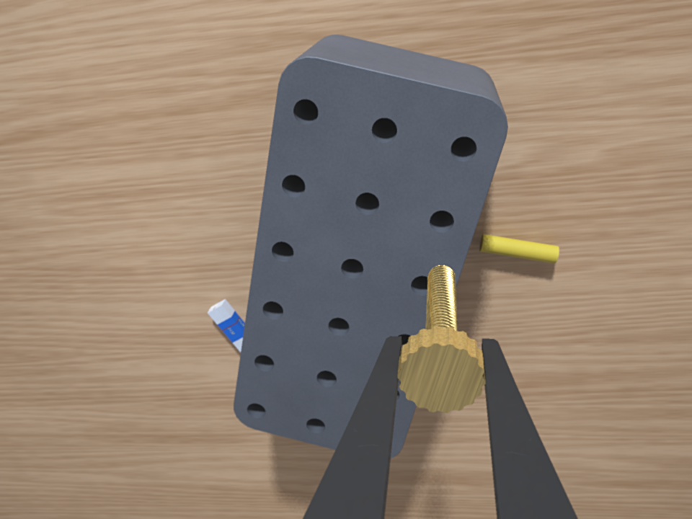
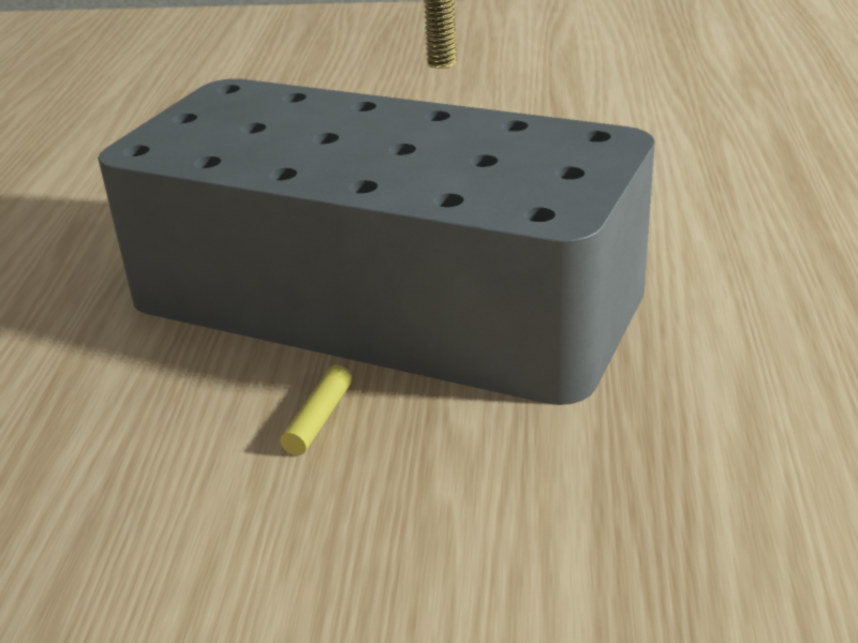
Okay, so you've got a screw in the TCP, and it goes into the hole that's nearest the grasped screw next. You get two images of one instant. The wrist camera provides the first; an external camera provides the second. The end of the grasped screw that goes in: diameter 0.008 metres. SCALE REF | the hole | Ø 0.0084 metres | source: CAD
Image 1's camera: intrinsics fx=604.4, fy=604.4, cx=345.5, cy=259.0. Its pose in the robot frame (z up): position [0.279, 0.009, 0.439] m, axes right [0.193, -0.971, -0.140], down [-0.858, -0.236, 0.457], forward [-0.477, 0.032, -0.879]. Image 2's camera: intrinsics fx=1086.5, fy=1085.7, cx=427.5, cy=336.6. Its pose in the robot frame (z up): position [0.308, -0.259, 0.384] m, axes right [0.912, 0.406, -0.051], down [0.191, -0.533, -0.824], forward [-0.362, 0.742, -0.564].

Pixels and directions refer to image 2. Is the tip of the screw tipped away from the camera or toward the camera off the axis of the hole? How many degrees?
0°

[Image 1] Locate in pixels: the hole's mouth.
(441, 221)

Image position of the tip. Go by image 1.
(441, 276)

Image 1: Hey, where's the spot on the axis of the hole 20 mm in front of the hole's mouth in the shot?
(441, 246)

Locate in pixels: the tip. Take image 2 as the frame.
(441, 63)

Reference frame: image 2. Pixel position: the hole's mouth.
(448, 200)

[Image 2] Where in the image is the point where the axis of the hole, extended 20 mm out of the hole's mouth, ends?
(445, 133)

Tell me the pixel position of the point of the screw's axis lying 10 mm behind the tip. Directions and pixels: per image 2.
(440, 25)

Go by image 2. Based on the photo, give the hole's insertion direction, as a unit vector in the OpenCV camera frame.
[0.05, 0.82, 0.56]

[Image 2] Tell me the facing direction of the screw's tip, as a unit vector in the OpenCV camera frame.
[0.05, 0.83, 0.56]

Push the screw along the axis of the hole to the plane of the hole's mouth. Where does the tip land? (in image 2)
(448, 200)

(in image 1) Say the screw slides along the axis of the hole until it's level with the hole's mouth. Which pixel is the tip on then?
(441, 221)
